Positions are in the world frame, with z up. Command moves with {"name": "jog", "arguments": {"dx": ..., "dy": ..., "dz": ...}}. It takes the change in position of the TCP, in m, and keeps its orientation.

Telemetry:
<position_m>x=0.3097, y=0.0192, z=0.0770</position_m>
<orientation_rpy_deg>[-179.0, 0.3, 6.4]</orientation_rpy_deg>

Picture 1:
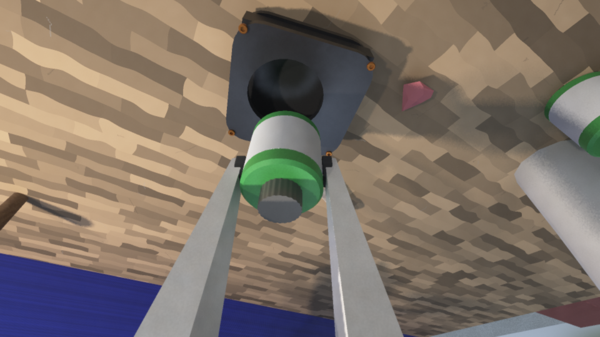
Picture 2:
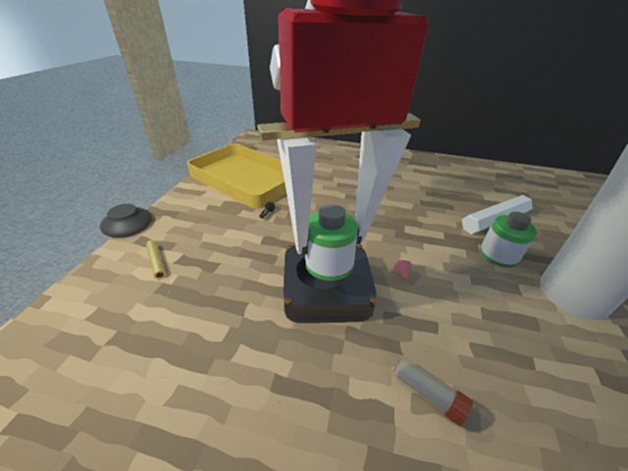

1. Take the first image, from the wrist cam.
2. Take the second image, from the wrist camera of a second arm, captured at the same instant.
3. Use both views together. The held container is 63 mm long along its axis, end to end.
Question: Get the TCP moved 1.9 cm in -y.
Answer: {"name": "jog", "arguments": {"dx": 0.0000, "dy": -0.0190, "dz": 0.0000}}

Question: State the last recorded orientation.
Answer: [-179.0, 0.3, 6.4]
